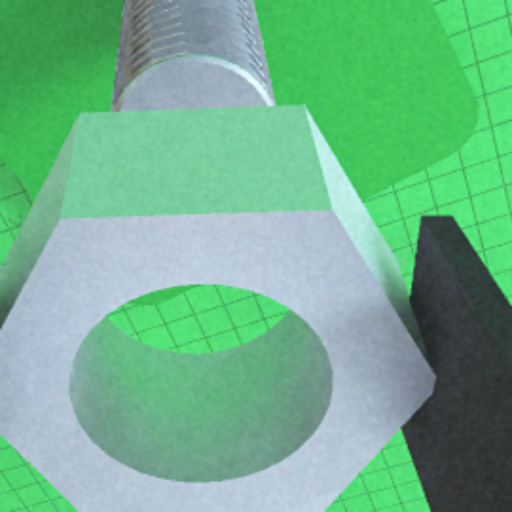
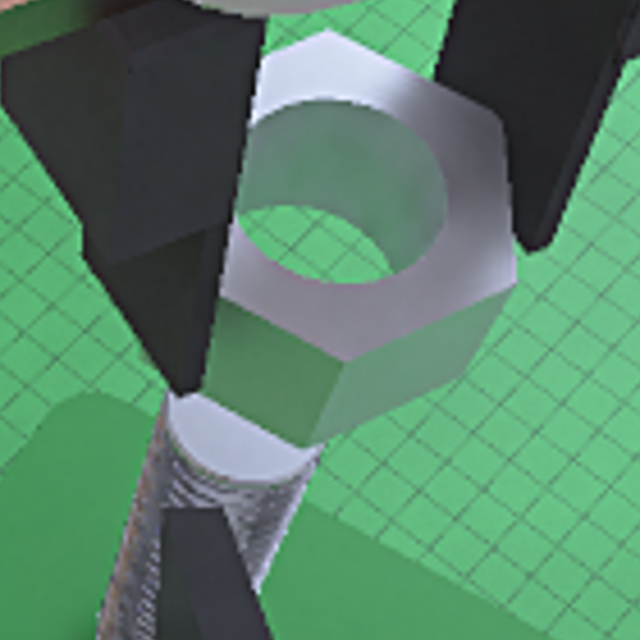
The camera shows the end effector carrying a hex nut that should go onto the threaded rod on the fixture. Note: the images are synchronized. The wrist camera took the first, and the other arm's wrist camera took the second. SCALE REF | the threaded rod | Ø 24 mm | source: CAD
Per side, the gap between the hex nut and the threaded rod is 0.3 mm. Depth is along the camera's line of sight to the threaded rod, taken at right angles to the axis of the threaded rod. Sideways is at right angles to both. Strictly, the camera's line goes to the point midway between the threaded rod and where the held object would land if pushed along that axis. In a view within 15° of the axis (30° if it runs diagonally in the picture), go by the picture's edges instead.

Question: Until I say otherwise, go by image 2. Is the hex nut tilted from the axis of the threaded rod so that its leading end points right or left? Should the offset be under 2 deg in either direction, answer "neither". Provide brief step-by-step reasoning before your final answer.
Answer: Leading end at (296,290)
20 mm back along its center line: (336,191)
If it were straight, that would be at (335,189)
The difference has a component of 1.2 px right
At about 9.08 px/mm, that's 1.2 / 9.08 = 0.1 mm
Its rear end leans asin(0.1 / 20) = 0° that way
=> neither
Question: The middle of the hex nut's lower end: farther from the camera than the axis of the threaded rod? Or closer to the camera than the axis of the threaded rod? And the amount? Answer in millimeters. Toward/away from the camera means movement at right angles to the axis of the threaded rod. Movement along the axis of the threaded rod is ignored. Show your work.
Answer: Image 2: leading end at (296,290), threaded rod at (247,410)
Image 1: leading end at (196,267), threaded rod at (194,137)
Let g be the gap along the axis, d the offset away from image 2's camera, and s the offset to the right in image 2
s ≈ 0.4 mm
In image 2 it looks 15.4 mm out along the axis: 0.53 g + 0.85 d = 15.4
In image 1 it looks 14.2 mm out along the axis: 0.44 g - 0.57 d + 0.69 s = 14.2
Solving: g = 30.5 mm, d = -0.9 mm
=> 0.9 mm closer
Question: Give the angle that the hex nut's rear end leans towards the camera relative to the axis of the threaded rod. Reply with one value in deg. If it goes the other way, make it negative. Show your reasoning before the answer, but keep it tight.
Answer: If it were straight, the hex nut would be seen about 36° from end-on
It's seen about 35° from end-on
Its rear end leans 36 - 35 = 1° closer to the camera, so its leading end points farther from the camera
=> 1
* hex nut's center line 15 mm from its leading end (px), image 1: (199,354)
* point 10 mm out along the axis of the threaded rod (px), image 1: (195,172)
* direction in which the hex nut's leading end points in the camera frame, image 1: [0.00, -0.58, 0.82]
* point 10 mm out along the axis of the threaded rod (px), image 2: (262,372)
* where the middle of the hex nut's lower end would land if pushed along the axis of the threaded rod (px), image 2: (248,416)
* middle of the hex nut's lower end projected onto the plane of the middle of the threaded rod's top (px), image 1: (191,143)
